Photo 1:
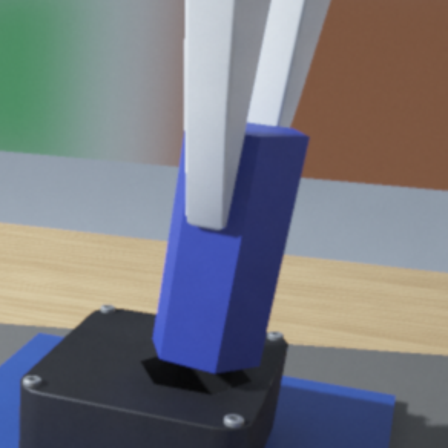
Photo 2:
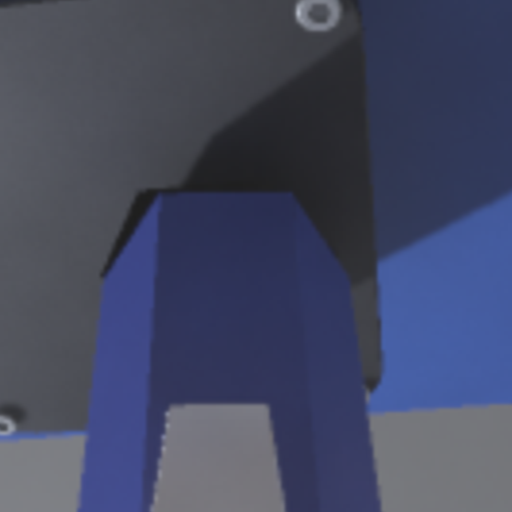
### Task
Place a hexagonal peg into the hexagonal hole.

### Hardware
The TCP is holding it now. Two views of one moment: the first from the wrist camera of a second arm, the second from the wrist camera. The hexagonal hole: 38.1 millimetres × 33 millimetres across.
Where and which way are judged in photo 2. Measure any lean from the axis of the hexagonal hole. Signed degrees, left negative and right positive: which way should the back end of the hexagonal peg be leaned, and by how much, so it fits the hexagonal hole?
-1.6°
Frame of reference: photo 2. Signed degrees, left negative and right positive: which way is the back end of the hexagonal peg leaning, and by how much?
+1.6°
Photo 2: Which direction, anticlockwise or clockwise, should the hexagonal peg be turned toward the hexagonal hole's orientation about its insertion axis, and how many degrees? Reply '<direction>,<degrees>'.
anticlockwise,7.6
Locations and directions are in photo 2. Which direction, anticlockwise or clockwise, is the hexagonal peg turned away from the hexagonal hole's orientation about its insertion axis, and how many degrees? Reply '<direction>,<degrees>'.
clockwise,7.6
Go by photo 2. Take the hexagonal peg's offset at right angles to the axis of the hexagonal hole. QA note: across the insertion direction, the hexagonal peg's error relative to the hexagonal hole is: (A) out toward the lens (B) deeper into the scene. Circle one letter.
A
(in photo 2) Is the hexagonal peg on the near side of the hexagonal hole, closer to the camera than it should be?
Yes
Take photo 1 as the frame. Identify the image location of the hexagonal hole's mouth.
[194, 371]
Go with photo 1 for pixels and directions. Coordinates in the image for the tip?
[204, 352]
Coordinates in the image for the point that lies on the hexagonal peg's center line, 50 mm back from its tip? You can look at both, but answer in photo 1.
[233, 196]
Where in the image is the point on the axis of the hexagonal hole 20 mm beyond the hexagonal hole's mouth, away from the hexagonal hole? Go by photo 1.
[202, 313]
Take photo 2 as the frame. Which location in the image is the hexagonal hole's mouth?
[217, 265]
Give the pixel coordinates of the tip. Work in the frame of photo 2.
[226, 279]
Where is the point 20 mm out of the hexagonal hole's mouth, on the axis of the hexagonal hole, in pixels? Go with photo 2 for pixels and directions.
[213, 358]
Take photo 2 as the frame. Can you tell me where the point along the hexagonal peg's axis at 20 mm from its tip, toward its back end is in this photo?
[227, 372]
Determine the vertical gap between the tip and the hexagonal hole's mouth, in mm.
6.1 mm
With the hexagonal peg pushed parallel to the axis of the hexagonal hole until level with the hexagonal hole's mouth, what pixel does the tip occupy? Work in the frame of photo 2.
[227, 252]
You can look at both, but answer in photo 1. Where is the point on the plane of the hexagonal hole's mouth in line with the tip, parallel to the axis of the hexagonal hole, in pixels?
[202, 369]
